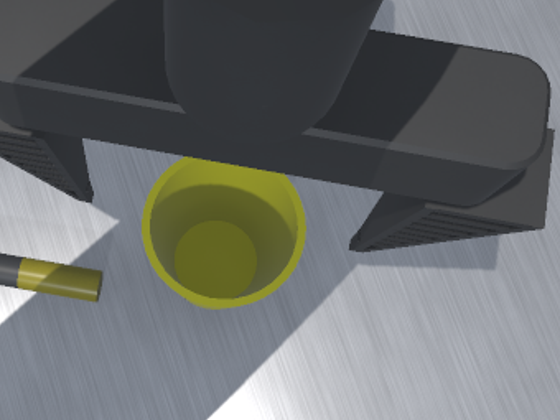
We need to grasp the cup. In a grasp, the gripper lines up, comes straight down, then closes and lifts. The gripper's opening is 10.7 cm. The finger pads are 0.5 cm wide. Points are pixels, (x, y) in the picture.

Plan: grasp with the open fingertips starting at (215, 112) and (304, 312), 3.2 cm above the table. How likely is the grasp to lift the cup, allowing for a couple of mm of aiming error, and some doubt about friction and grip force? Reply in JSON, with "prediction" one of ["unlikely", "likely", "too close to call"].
{"prediction": "unlikely"}
